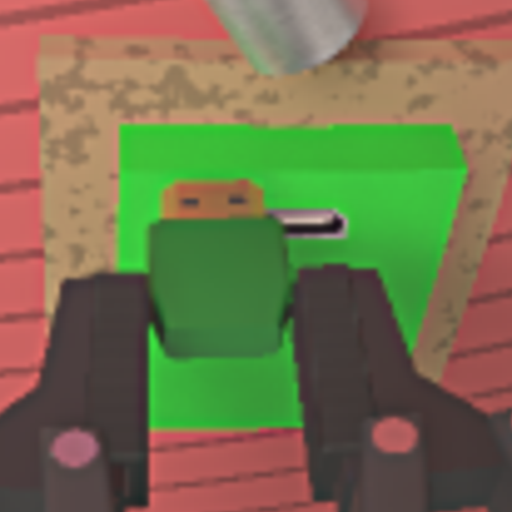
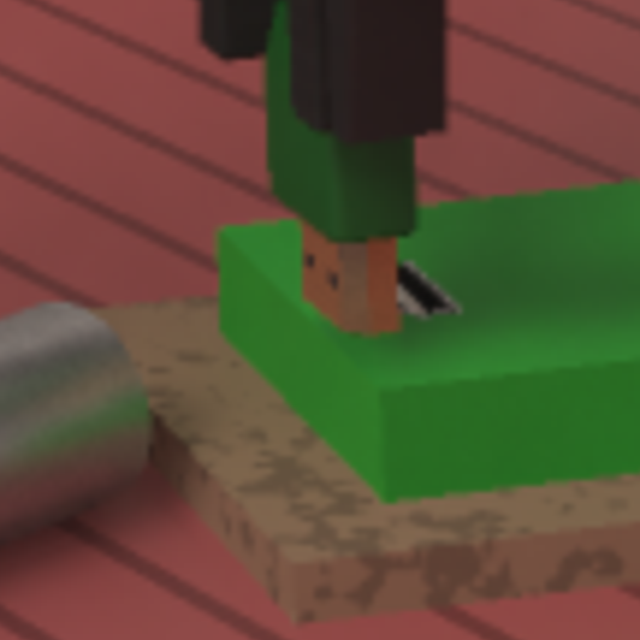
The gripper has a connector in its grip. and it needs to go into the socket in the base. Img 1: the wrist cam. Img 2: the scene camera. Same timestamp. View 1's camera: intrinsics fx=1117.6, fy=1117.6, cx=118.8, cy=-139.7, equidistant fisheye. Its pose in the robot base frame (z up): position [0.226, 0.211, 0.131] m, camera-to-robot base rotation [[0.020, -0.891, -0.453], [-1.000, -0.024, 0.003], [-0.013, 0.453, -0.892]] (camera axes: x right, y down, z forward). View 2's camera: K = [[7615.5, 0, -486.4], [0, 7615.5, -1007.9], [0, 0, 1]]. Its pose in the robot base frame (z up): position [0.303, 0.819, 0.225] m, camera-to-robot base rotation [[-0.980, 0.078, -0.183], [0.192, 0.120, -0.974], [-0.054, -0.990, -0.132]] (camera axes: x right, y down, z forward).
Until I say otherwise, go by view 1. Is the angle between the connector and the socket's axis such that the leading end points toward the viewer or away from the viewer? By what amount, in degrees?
0 degrees

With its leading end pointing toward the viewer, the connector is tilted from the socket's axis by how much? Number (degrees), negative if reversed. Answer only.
0
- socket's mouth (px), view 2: (404, 290)

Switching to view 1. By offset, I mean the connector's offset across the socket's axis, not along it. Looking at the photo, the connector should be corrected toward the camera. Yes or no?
No

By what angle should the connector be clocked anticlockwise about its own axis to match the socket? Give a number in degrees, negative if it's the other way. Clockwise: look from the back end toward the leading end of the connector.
-3
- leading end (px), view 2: (347, 313)
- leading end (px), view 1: (211, 191)
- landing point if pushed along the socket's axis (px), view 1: (210, 177)
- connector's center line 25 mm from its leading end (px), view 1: (221, 330)
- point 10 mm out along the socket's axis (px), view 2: (399, 182)
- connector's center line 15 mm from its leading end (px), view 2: (340, 147)
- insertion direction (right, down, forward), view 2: [0.05, 0.99, 0.13]

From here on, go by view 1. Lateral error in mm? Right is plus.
-11.2 mm

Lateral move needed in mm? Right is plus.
11.2 mm
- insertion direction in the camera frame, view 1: [0.01, -0.45, 0.89]
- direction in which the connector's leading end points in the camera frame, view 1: [0.01, -0.45, 0.89]
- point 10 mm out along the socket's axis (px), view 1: (302, 273)
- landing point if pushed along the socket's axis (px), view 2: (348, 344)
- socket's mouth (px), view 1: (294, 223)
